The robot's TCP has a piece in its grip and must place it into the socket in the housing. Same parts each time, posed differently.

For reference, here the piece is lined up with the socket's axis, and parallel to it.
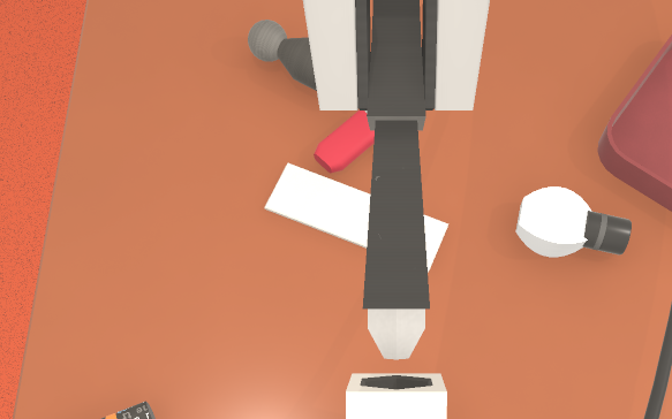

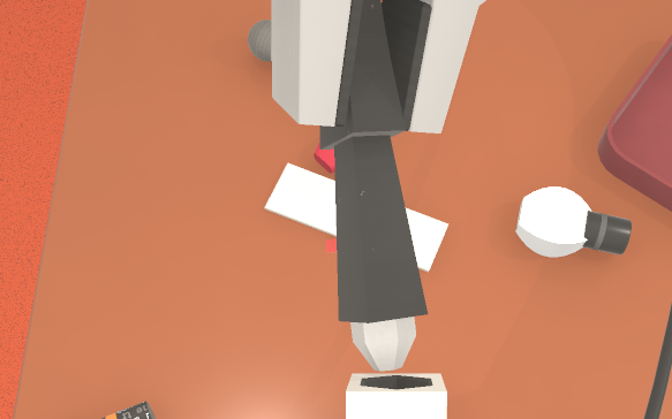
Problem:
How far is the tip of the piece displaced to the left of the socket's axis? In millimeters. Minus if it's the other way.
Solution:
1

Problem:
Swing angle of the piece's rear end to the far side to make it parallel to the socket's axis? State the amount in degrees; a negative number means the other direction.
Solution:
-1
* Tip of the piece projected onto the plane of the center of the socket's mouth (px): (388, 380)
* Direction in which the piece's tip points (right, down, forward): [0.11, 0.99, 0.11]
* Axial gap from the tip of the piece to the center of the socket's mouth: 2 mm

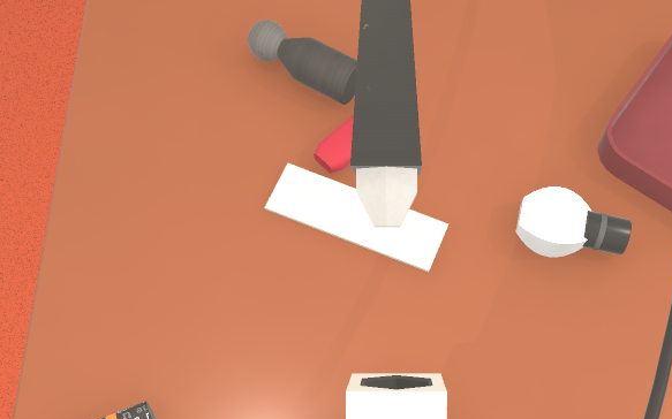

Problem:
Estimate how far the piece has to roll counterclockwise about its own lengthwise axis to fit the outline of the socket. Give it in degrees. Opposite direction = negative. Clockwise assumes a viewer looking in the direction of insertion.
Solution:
1

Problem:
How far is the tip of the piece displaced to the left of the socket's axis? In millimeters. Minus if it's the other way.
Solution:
1

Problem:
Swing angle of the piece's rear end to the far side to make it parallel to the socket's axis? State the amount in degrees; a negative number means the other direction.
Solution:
-1
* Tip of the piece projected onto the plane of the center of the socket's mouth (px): (387, 386)
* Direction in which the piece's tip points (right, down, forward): [0.00, 0.99, 0.11]
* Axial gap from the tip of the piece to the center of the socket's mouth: 25 mm

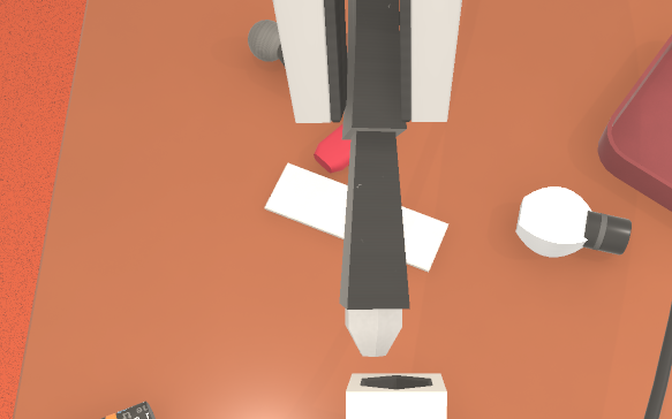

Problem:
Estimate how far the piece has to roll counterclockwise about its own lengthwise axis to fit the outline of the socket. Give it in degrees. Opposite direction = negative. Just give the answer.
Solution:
-10

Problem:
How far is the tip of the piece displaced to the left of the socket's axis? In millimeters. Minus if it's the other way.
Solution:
4

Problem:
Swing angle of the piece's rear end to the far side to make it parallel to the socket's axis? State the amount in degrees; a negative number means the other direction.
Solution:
0
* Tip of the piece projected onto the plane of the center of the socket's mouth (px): (373, 374)
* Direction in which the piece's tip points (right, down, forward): [0.00, 0.99, 0.14]
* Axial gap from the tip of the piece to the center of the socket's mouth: 3 mm

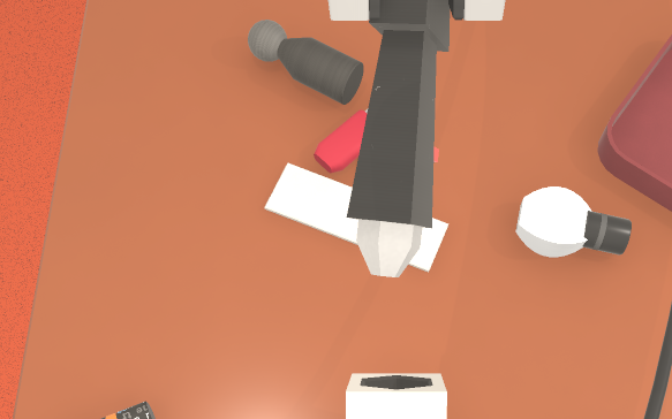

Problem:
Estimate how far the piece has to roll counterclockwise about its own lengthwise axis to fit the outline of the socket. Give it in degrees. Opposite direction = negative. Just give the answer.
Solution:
17

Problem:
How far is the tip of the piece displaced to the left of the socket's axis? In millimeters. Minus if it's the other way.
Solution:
2

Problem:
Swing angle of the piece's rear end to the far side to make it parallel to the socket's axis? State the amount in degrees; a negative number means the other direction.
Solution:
0
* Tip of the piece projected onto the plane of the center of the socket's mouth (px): (385, 381)
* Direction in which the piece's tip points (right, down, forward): [-0.11, 0.98, 0.13]
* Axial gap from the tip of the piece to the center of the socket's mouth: 17 mm

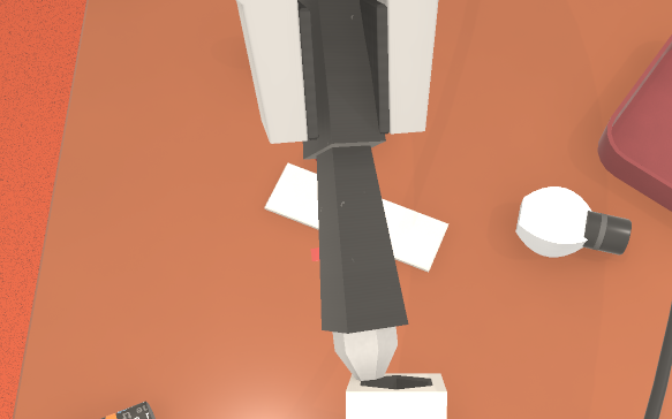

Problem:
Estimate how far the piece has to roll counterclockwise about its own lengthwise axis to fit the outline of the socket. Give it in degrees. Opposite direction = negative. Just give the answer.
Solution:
-24

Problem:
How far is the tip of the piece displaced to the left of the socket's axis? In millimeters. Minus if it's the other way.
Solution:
4

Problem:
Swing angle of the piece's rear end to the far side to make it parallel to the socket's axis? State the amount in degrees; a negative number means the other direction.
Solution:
-1
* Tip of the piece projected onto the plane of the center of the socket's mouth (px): (369, 380)
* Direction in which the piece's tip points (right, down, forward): [0.11, 0.99, 0.12]
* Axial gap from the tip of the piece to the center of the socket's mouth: 0 mm

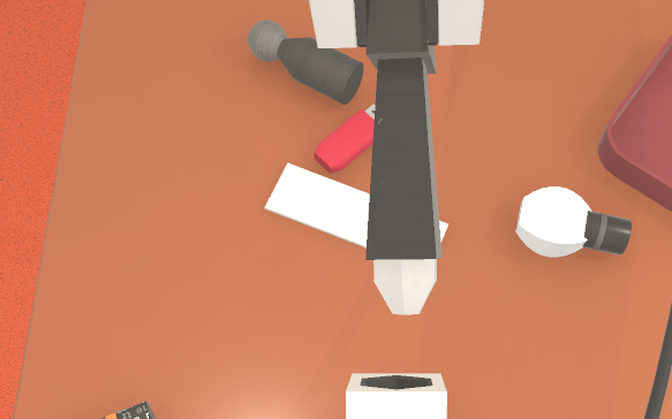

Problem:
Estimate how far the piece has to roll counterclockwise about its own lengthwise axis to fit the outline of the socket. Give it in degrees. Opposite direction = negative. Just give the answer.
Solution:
7

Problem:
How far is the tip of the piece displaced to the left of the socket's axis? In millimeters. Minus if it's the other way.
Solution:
-2

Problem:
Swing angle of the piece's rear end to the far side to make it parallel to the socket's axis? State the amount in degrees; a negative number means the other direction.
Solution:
0
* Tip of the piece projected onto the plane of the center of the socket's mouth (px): (406, 388)
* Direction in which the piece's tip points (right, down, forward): [0.01, 0.99, 0.14]
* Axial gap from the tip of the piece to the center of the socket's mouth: 12 mm

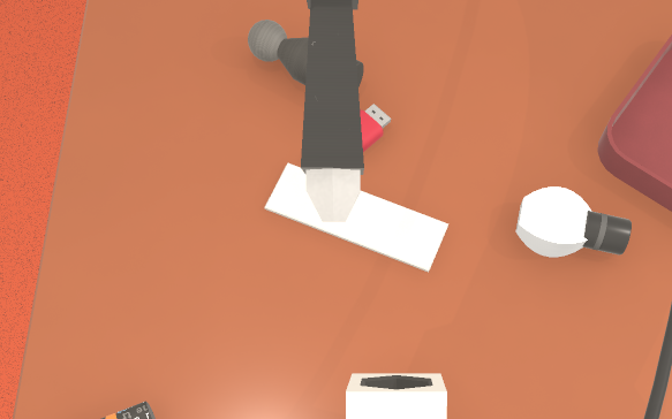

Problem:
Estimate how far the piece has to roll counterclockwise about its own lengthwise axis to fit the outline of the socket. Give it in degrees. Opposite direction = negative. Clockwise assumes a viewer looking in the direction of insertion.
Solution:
-3

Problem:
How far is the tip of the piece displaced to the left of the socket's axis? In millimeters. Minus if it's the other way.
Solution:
10

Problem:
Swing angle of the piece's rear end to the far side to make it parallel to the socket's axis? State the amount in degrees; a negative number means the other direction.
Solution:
0
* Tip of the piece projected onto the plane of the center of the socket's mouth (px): (335, 371)
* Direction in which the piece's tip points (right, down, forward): [0.00, 0.99, 0.14]
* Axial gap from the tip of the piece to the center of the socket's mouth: 26 mm
